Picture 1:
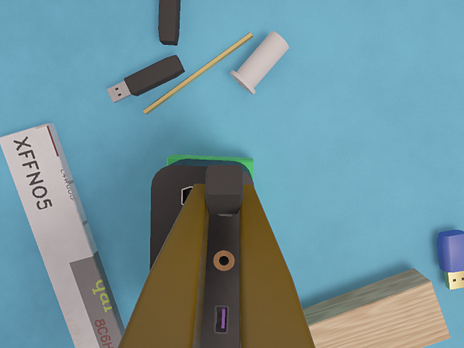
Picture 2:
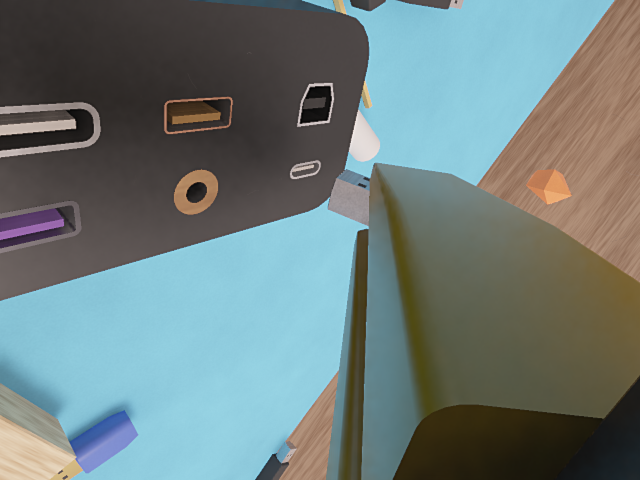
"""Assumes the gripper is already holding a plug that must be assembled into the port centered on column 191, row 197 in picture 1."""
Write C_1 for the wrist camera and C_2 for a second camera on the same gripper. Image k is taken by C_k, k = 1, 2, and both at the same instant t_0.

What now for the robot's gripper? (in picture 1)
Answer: Tilt the plug's back end 3° to the left and 23° toward the bottom of the picture, pivoting on its tip. Turn it 2° clockwise, as seen from its back end. Move the plug 15 mm to the left and 2 mm toward the top of the picture. Then push it straight in.
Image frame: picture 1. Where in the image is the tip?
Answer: (223, 206)
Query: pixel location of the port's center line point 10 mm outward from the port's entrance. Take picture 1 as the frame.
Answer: (188, 201)
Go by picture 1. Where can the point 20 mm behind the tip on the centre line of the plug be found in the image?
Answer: (223, 196)
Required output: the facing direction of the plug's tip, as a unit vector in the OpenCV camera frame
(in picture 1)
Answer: [-0.03, 0.27, 0.96]
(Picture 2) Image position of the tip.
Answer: (337, 187)
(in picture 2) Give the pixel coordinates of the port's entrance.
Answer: (317, 104)
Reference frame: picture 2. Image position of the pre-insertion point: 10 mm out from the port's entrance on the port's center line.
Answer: (349, 120)
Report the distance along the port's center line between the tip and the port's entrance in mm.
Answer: 11 mm
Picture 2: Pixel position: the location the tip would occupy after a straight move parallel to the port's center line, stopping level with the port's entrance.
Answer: (303, 166)
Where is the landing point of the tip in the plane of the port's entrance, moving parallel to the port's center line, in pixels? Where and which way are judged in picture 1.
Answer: (224, 200)
